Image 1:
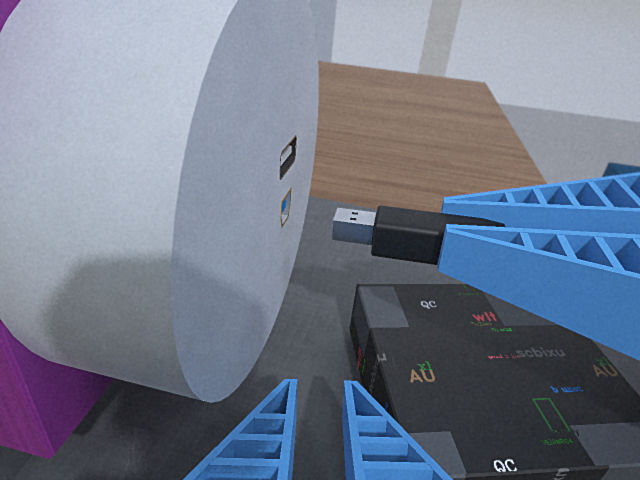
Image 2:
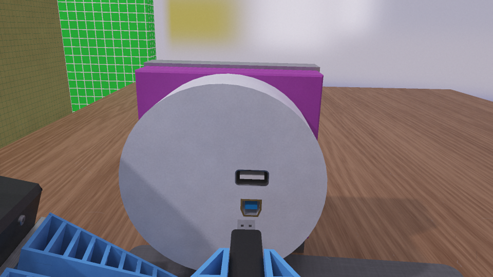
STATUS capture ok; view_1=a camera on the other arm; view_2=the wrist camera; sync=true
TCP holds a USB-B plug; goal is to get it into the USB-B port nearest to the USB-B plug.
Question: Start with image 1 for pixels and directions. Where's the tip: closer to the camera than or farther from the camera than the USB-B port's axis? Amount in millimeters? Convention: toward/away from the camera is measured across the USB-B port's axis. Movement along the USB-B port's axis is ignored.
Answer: Closer, 1.3 mm

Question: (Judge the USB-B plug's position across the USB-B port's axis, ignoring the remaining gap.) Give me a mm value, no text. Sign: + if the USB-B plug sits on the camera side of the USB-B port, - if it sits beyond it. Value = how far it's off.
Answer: 1.3

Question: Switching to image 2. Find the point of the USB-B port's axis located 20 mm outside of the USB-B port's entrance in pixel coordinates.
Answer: (250, 230)

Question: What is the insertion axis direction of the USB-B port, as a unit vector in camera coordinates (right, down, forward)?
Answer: [0.03, -0.31, 0.95]

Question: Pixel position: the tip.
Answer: (246, 226)

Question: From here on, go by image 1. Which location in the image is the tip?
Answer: (334, 224)

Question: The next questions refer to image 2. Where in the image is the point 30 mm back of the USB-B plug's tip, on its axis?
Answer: (246, 266)

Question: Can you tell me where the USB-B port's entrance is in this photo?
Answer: (251, 208)

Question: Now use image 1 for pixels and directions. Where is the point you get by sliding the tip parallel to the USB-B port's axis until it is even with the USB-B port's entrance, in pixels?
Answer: (283, 215)

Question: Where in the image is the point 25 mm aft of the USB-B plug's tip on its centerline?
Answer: (419, 235)

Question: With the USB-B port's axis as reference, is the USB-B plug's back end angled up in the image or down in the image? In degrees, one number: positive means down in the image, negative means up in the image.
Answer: -3

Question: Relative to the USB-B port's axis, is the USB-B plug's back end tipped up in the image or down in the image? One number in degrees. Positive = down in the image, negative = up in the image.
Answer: -3

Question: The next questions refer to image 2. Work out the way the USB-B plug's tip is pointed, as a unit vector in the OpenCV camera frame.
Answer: [0.00, -0.26, 0.96]

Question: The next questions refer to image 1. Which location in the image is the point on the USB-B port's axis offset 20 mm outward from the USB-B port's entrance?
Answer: (350, 220)

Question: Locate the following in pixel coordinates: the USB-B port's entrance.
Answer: (285, 208)

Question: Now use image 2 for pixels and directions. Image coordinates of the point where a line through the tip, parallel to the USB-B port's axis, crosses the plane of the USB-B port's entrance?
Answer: (246, 209)

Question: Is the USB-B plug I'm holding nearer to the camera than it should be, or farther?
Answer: It's farther than it should be.

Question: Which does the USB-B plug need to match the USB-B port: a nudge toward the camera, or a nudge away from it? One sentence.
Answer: It needs a nudge toward the camera.
